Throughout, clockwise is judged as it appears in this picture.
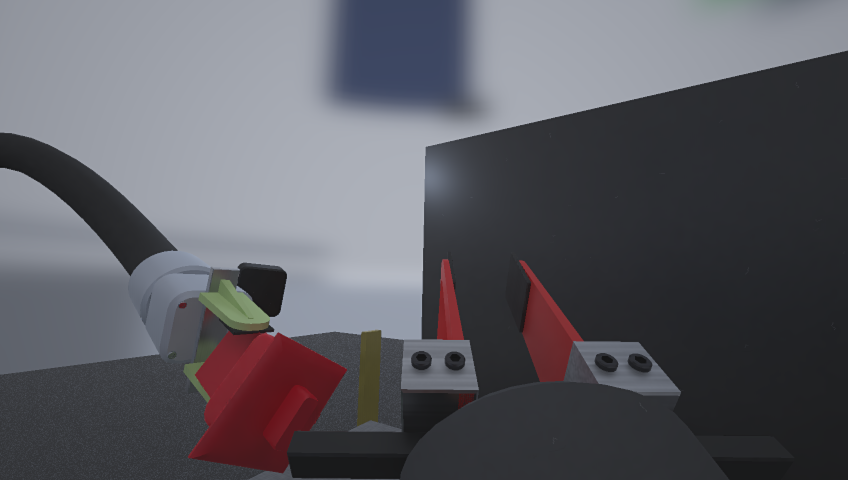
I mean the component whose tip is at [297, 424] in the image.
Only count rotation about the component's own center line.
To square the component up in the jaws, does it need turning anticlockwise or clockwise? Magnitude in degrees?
28.8° anticlockwise

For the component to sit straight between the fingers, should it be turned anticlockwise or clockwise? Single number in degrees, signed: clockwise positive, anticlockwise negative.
-28.8
